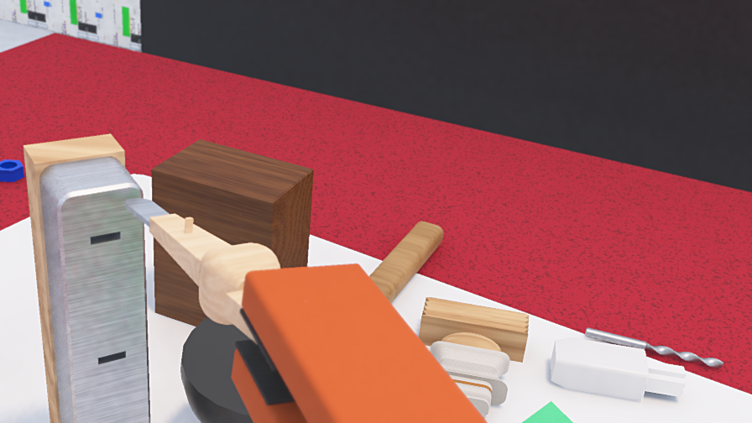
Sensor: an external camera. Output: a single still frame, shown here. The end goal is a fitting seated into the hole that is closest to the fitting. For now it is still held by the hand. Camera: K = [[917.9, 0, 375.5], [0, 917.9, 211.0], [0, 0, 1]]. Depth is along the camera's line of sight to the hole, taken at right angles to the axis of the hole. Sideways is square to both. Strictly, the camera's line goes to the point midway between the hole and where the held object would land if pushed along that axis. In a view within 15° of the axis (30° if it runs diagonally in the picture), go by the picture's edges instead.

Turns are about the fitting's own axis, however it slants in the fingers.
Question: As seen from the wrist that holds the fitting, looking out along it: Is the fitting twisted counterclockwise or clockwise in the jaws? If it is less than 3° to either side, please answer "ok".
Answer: ok
